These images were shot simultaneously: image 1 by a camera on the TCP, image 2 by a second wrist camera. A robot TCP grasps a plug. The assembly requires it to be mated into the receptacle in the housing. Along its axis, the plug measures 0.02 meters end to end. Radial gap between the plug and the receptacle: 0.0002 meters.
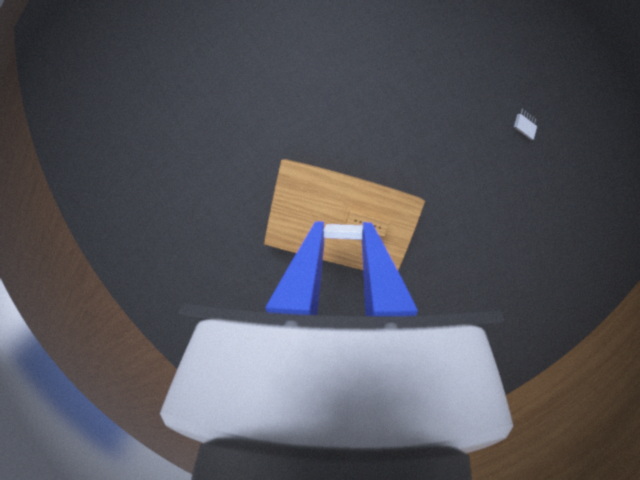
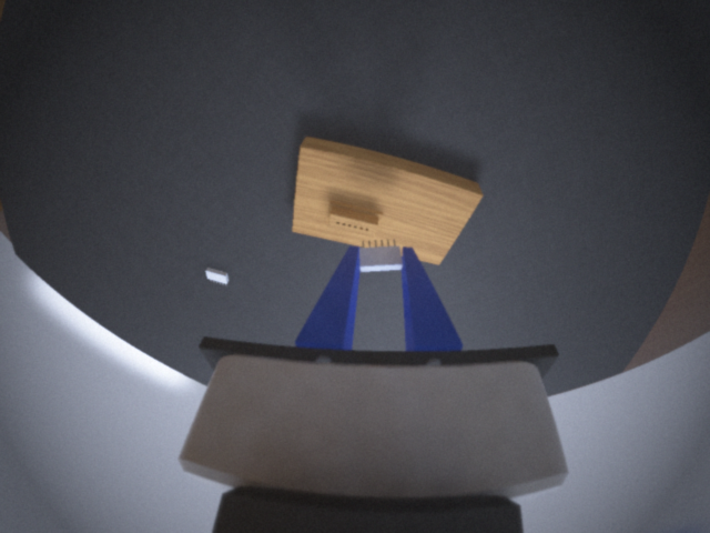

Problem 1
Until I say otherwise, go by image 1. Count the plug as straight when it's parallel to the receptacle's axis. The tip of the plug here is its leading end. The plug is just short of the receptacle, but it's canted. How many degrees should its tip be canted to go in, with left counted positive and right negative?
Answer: +6°
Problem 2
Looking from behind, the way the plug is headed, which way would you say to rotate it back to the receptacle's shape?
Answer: Clockwise.
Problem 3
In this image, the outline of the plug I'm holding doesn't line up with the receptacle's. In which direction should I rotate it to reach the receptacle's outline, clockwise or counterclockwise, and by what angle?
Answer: Clockwise, 16°.
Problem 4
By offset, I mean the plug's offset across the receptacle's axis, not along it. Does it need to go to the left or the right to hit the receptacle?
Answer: right
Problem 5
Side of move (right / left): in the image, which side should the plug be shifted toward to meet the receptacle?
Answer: Right
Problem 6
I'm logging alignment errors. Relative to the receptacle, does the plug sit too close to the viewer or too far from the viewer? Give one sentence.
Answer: It sits too close to the viewer.
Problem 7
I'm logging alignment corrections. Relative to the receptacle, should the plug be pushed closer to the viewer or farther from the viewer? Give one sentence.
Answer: It should be pushed farther from the viewer.
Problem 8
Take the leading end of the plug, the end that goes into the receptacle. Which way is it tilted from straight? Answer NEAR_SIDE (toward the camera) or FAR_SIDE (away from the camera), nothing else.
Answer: FAR_SIDE
